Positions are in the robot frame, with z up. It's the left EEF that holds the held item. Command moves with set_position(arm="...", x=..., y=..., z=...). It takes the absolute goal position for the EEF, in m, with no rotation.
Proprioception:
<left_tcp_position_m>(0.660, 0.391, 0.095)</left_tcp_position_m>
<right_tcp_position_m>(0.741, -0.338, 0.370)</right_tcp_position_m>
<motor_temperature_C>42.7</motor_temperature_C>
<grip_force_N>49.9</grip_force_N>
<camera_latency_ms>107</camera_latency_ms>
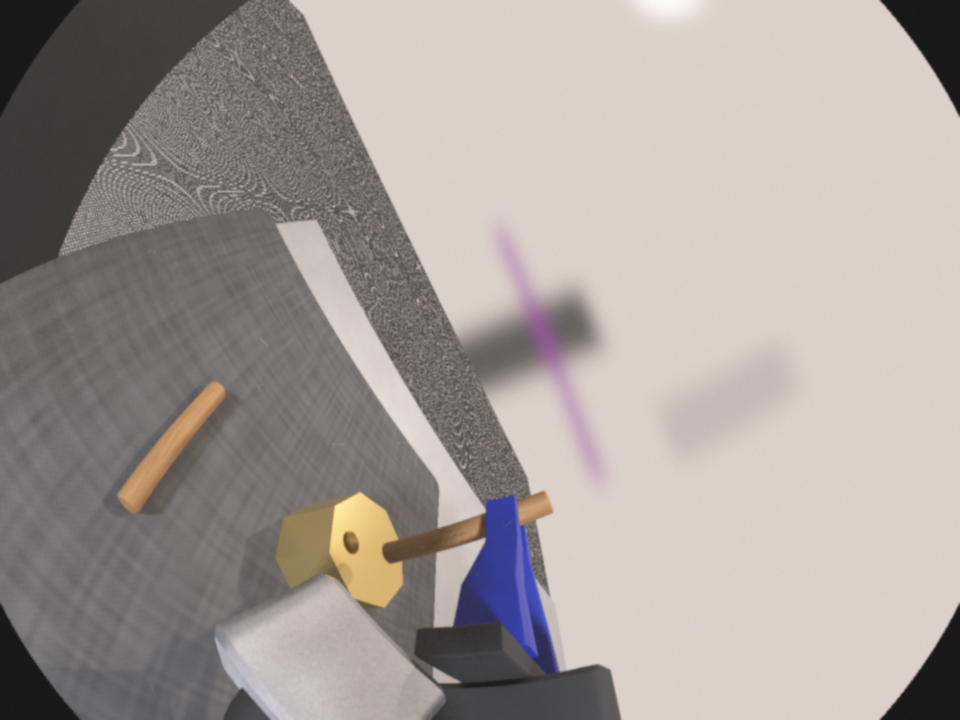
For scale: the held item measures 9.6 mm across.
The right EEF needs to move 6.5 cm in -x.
set_position(arm="right", x=0.676, y=-0.338, z=0.370)
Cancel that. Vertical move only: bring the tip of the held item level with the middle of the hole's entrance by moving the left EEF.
set_position(arm="left", x=0.660, y=0.391, z=0.078)
